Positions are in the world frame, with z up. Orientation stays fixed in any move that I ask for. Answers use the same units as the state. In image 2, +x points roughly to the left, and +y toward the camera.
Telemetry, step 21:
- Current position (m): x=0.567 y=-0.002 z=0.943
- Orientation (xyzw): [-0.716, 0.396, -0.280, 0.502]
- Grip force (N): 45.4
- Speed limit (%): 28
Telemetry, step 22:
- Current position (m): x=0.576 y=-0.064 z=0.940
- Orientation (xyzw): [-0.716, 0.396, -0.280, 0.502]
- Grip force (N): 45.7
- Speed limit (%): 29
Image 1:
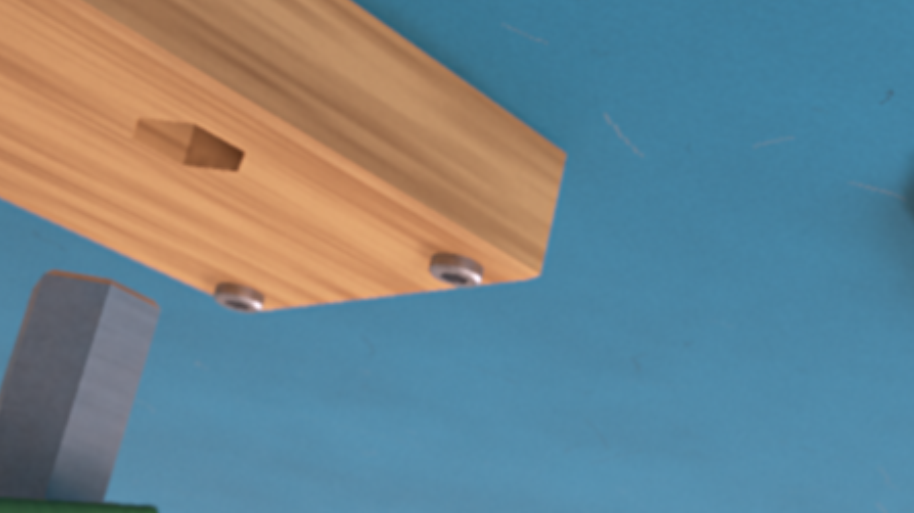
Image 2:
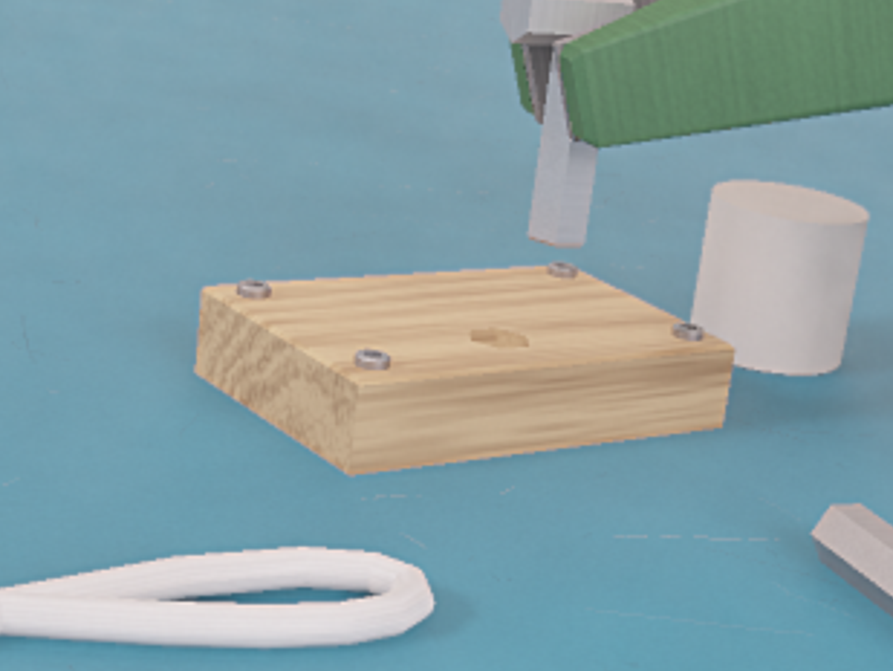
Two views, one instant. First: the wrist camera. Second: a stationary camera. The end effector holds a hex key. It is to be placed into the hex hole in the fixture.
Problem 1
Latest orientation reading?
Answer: [-0.716, 0.396, -0.280, 0.502]
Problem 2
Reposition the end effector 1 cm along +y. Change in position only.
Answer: x=0.000 y=0.010 z=0.000
